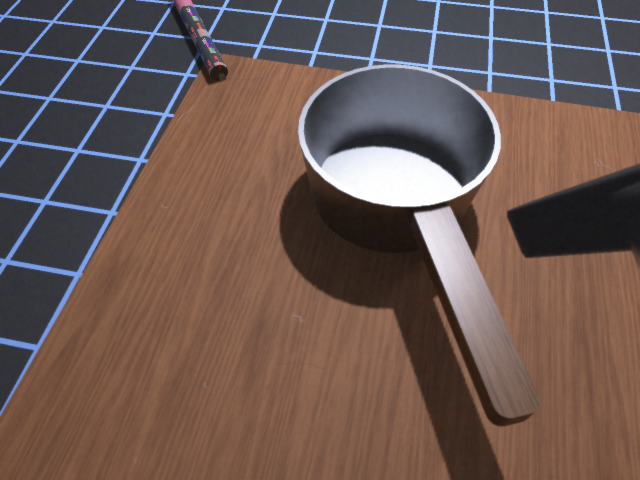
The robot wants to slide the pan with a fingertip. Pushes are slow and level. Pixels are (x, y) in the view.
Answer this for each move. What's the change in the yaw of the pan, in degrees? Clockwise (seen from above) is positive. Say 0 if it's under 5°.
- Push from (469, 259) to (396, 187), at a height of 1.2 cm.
0
